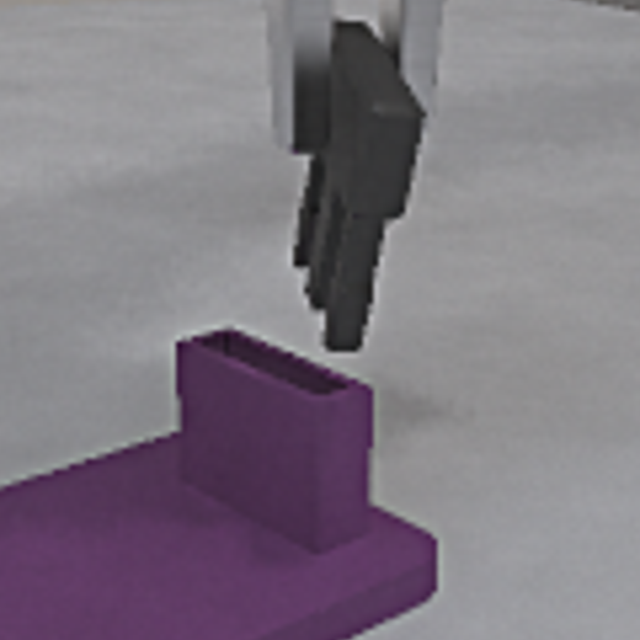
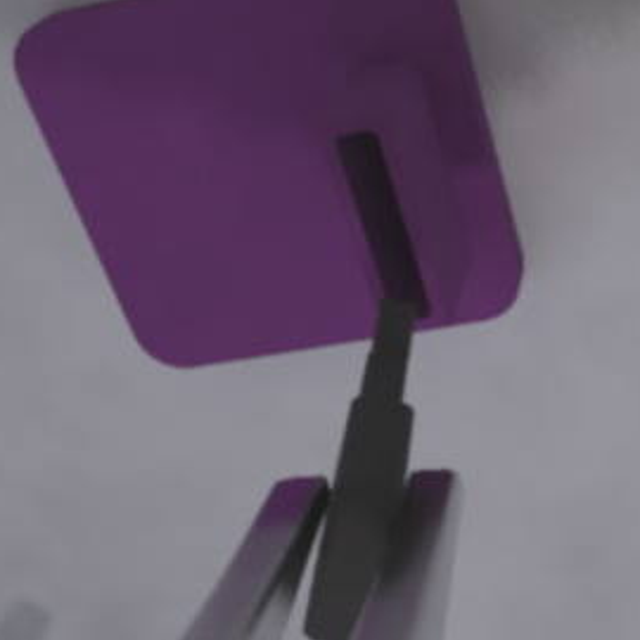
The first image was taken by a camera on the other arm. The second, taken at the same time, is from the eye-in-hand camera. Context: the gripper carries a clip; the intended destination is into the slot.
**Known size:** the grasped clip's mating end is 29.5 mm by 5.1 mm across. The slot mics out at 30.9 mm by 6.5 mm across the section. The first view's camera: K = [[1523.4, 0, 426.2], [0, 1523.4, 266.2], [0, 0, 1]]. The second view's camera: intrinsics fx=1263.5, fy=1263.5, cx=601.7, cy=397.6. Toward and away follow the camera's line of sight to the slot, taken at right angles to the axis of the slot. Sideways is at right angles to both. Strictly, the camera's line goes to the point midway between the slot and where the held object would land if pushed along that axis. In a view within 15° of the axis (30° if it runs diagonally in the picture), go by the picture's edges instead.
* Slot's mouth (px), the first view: (271, 363)
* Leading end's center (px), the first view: (324, 303)
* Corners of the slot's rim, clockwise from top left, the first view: (194, 341), (227, 333), (352, 386), (319, 396)
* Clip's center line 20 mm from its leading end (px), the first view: (348, 178)
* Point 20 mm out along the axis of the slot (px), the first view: (270, 239)
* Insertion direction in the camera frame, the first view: [-0.03, 0.96, 0.30]
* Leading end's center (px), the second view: (382, 367)
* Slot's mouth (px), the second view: (385, 230)
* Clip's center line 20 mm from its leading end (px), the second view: (366, 469)
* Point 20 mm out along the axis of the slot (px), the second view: (356, 292)
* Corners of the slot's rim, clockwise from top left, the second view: (332, 136), (375, 128), (434, 317), (394, 323)
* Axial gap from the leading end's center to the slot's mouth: 14.1 mm
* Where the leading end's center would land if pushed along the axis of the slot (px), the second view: (400, 320)
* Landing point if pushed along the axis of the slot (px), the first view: (324, 394)

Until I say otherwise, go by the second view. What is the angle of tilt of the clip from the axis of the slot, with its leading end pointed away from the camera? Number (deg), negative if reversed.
-10

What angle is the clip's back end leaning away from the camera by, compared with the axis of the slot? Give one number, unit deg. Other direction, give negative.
10

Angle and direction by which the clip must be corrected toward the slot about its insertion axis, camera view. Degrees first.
29° counterclockwise

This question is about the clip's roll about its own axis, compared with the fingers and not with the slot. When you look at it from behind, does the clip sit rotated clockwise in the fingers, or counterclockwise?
clockwise

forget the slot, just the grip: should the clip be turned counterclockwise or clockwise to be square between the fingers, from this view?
counterclockwise

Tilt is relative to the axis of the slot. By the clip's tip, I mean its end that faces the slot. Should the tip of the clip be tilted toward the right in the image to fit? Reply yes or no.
yes

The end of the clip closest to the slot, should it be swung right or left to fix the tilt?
It should be swung right.

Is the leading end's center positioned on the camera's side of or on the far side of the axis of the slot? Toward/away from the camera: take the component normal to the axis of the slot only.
Far side

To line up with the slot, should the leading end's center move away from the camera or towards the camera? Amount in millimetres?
13.4 mm towards
